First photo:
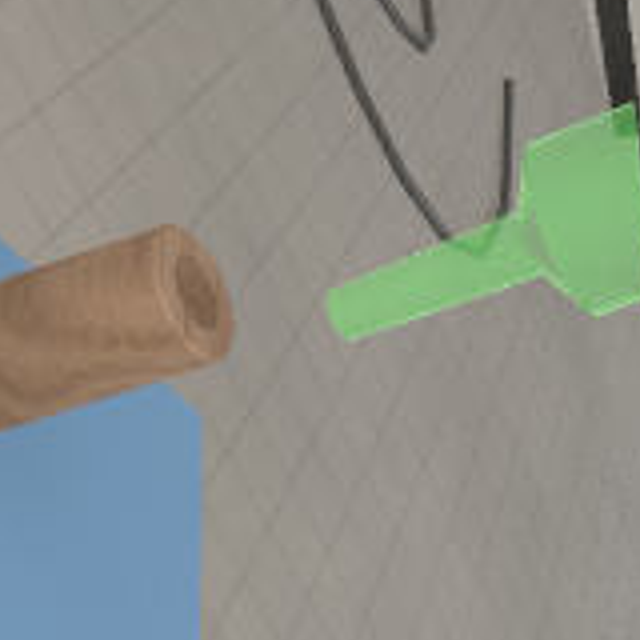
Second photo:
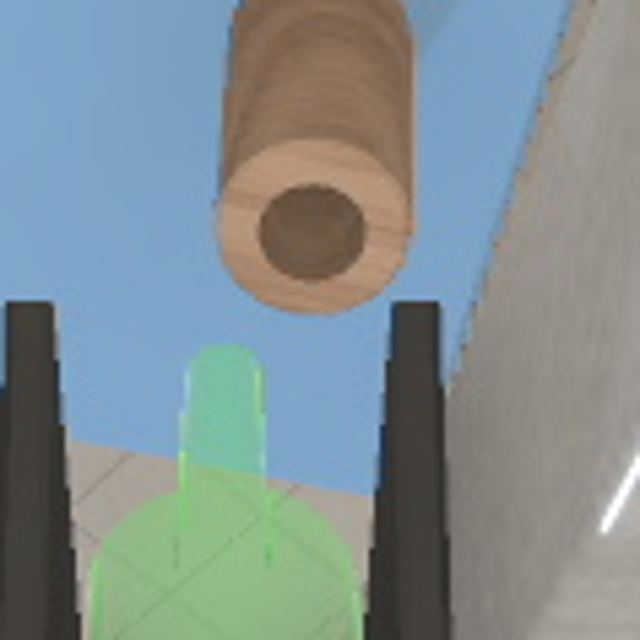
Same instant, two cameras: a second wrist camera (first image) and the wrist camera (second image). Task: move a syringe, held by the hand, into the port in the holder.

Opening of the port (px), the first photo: (196, 292)
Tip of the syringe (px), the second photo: (222, 375)
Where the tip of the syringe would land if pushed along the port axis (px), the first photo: (216, 355)
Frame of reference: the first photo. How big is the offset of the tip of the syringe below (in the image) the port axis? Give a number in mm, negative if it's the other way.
+5.6
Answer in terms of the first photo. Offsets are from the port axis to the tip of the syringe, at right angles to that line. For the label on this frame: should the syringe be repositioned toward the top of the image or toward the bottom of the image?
Top
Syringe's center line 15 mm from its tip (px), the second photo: (222, 527)
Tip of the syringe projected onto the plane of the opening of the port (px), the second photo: (229, 262)
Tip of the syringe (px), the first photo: (339, 315)
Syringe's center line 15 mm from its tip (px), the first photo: (498, 255)
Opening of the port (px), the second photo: (312, 233)
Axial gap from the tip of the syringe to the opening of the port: 11.7 mm
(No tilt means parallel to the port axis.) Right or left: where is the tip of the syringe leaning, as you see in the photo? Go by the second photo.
left
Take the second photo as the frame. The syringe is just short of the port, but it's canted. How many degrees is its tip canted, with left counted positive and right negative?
+2°
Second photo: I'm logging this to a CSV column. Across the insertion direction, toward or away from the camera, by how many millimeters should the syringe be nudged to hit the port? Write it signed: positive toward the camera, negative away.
2.4
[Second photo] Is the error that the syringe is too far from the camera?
Yes
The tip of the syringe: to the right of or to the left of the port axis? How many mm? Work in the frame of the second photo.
Left, 5.1 mm
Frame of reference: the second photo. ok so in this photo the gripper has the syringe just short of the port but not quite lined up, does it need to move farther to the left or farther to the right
farther to the right
